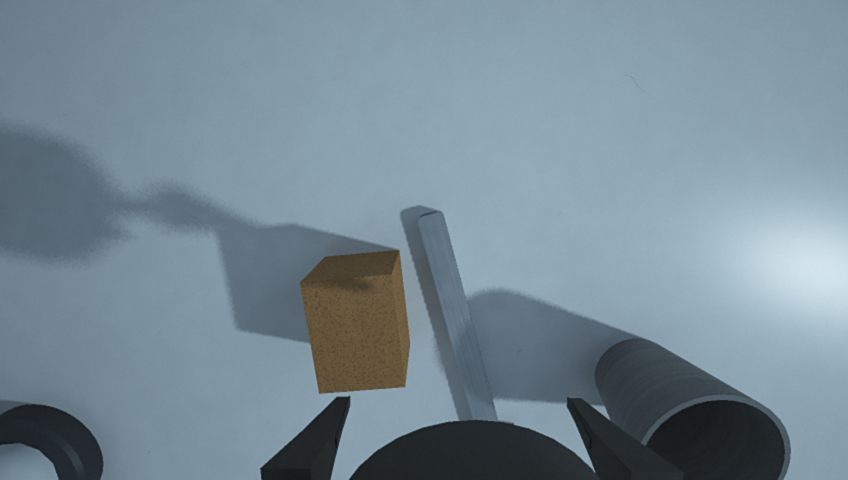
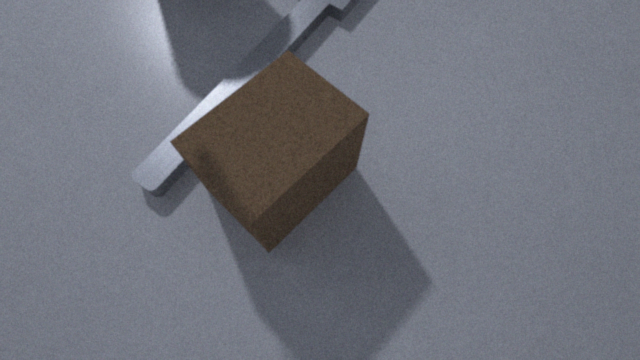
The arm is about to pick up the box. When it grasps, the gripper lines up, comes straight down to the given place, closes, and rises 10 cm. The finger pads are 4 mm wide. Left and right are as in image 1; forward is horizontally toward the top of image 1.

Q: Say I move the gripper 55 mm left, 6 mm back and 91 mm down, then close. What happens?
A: It's held firmly, and lifts cleanly.
